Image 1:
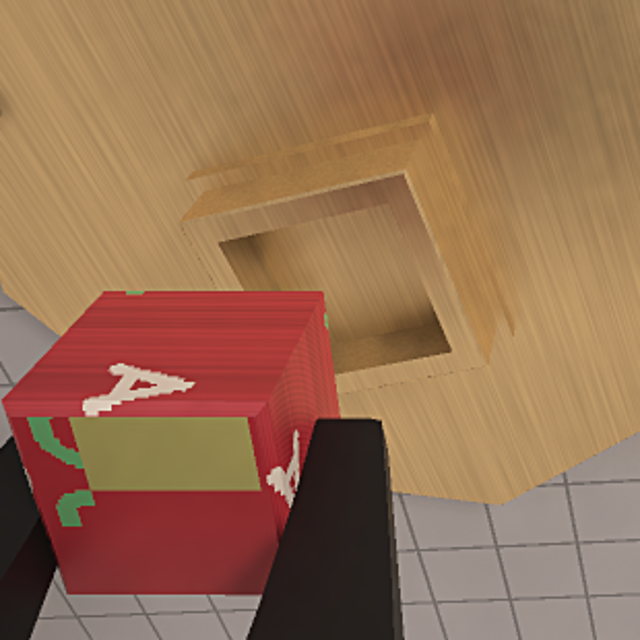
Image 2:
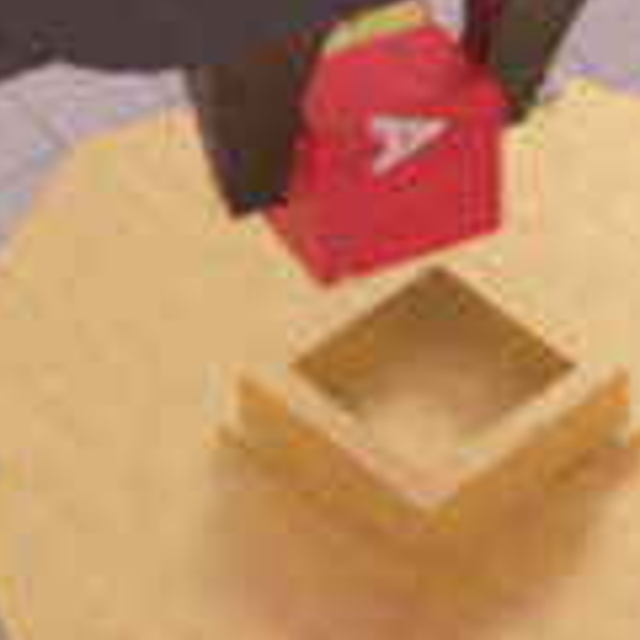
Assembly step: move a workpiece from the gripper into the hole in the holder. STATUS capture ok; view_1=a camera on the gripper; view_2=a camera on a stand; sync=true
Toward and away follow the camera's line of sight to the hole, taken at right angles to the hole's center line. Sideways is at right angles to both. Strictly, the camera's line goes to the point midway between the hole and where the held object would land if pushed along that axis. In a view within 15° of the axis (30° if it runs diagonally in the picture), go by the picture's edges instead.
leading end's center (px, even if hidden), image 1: [234, 376]
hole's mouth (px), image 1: [338, 299]
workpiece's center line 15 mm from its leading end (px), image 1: [182, 466]
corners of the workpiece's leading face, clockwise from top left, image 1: [120, 294], [317, 295], [339, 451], [159, 451]
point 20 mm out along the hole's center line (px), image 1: [290, 399]
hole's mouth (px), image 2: [432, 366]
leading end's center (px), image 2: [367, 212]
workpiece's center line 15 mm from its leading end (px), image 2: [362, 102]
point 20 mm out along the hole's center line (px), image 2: [426, 238]
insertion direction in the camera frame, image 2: [-0.03, 0.69, 0.73]
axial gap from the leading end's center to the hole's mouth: 22.1 mm
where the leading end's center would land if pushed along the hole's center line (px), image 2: [375, 353]
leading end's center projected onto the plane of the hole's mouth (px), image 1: [297, 267]

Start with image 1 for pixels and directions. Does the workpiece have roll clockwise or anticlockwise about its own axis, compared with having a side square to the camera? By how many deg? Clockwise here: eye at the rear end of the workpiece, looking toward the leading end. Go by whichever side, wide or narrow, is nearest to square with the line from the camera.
33° anticlockwise

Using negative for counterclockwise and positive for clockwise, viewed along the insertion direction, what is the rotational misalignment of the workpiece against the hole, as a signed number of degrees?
+16°

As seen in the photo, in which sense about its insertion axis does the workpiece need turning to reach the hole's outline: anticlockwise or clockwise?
anticlockwise

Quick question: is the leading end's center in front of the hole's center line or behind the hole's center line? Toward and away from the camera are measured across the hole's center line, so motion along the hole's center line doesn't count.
in front

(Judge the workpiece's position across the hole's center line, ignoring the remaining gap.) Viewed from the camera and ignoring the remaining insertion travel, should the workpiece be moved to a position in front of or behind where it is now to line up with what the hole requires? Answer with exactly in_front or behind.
behind

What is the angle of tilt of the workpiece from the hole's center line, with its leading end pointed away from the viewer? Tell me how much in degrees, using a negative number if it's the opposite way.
6

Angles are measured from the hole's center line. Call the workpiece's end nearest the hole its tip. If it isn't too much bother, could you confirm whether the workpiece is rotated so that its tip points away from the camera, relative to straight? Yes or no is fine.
Yes
